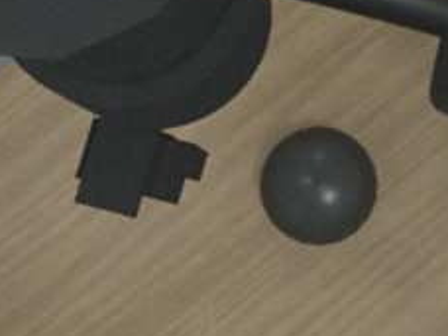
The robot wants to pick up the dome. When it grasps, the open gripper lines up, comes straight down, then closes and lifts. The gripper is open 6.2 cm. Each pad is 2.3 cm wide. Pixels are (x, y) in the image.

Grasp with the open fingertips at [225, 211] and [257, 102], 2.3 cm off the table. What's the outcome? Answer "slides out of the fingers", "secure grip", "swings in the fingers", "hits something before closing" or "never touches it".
never touches it
